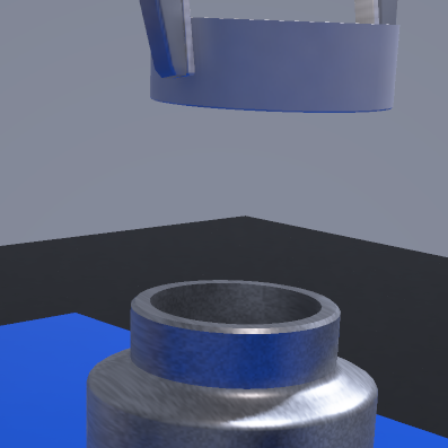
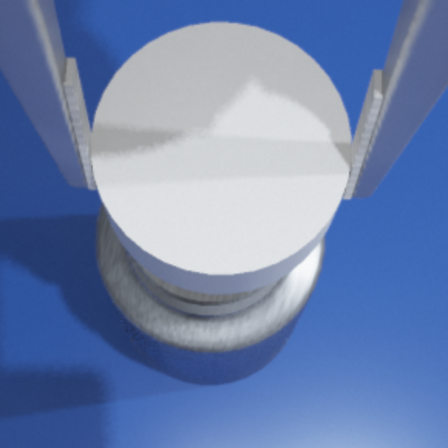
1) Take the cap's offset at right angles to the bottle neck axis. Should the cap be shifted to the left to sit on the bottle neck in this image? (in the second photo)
Yes
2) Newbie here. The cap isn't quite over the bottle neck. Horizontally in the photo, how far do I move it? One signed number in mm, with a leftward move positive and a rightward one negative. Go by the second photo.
+2.0 mm
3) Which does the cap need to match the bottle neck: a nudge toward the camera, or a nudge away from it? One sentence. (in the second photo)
It needs a nudge away from the camera.
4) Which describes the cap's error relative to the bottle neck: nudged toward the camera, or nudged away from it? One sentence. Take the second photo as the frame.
It's nudged toward the camera.
